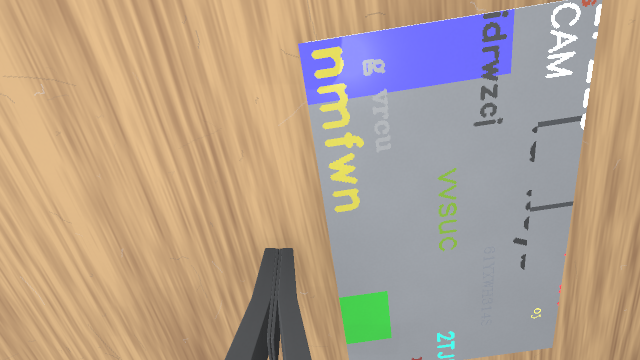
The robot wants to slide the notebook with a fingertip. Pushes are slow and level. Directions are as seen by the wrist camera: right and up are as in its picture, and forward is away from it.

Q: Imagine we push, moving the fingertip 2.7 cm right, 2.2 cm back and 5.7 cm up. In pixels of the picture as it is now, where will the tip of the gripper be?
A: (358, 104)

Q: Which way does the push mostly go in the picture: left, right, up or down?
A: up

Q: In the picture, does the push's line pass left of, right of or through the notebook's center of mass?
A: Left of it

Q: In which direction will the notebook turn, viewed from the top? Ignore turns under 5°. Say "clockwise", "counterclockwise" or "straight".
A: clockwise
